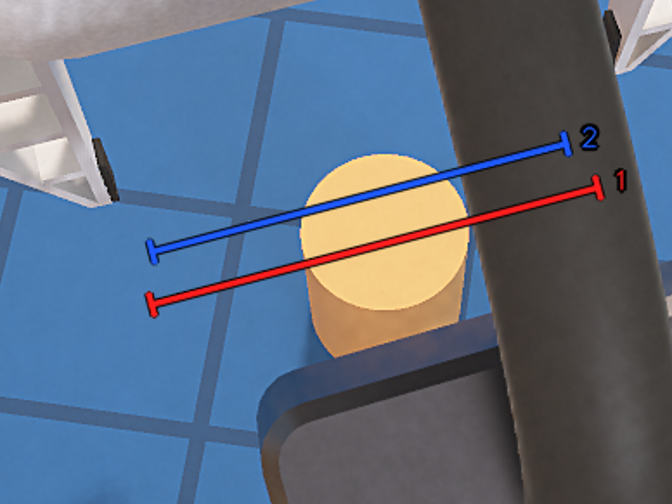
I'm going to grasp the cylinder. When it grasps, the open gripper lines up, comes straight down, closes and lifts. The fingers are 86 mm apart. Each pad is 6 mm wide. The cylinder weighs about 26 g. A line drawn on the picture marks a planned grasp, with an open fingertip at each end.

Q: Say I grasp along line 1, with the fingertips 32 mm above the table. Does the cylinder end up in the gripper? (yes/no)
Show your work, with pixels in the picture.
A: Open fingertips: (151, 304) and (597, 187)
Way in: clear.
The fingers overlap it by 8 mm from their tips.
Width at the pads: 29 mm
Once gripped, the pads press on it head-on.
Weight: about 26 g
Center of mass: (385, 269), 1 mm horizontally from the middle of where it's gripped
The pads can hold that.
Answer: yes
